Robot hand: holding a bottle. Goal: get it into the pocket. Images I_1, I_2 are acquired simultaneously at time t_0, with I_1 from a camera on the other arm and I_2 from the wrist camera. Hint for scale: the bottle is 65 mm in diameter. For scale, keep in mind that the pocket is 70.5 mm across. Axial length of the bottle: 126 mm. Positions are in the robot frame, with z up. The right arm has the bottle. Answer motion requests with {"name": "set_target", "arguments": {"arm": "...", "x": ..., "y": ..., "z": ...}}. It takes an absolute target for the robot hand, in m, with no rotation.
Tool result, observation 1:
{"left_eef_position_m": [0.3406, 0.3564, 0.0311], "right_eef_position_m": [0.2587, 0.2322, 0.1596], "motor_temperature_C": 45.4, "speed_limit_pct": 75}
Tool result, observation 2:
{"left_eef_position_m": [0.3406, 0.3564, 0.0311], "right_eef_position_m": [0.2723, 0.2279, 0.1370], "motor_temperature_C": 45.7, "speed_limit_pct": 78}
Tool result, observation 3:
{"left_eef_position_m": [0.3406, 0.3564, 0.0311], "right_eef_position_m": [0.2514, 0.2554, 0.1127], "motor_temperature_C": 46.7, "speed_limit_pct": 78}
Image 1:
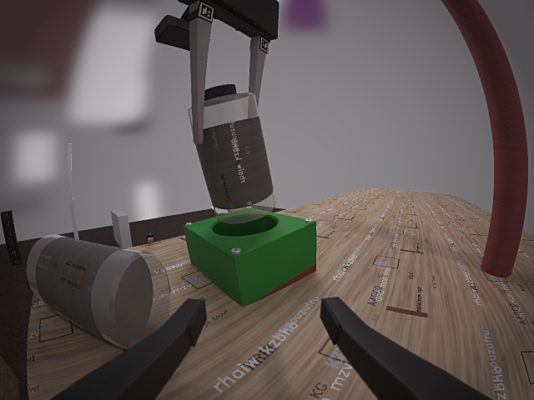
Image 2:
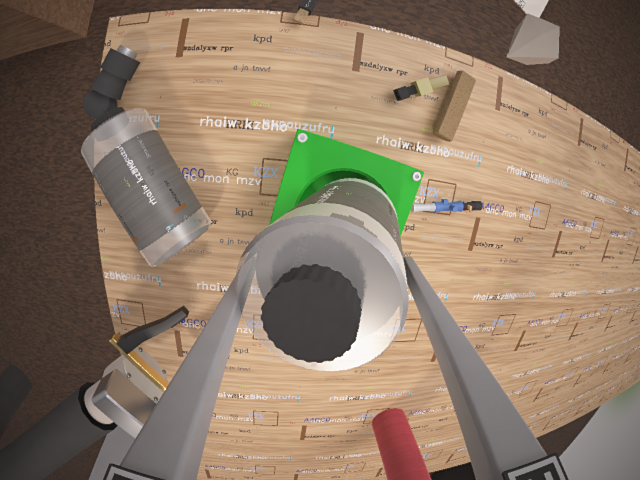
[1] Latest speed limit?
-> 78%
